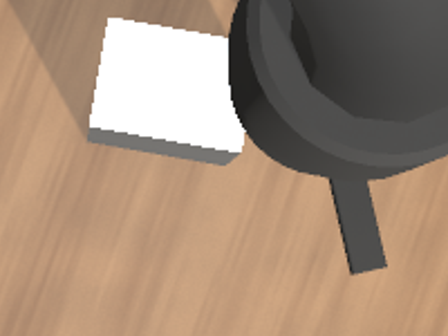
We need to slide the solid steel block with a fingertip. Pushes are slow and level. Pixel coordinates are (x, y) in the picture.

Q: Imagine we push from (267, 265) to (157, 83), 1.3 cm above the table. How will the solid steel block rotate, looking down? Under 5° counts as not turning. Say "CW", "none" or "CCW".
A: CCW
